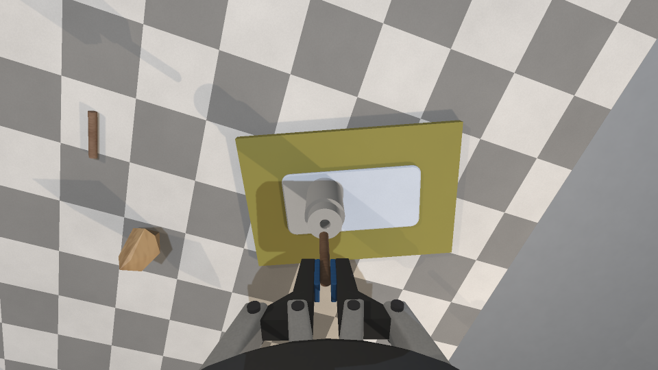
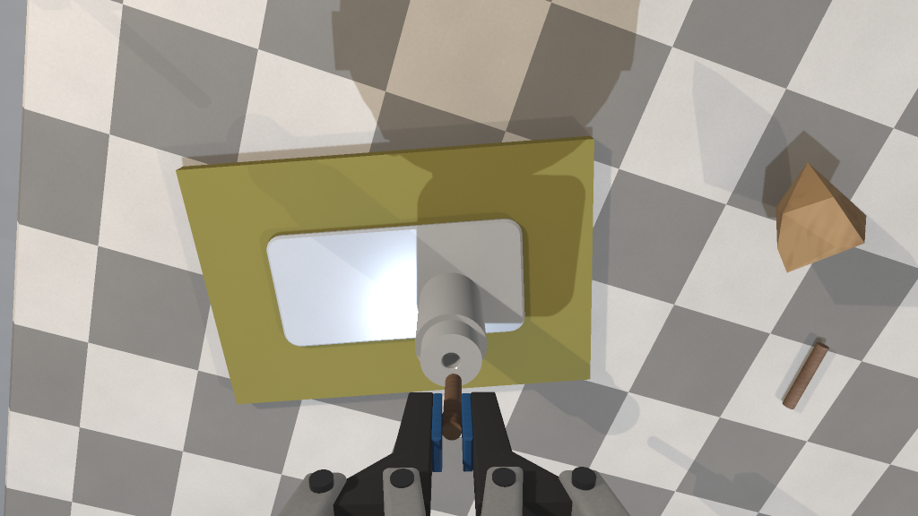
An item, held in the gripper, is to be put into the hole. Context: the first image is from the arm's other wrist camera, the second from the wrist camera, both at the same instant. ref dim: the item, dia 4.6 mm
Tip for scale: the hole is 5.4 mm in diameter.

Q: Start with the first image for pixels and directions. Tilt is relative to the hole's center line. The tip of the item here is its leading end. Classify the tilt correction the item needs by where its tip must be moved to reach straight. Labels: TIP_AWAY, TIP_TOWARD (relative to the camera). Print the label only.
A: TIP_AWAY
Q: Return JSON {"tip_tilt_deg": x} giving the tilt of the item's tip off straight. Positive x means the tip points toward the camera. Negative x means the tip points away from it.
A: {"tip_tilt_deg": 12}
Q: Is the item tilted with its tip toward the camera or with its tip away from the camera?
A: It's tilted 12° with its tip toward the camera.
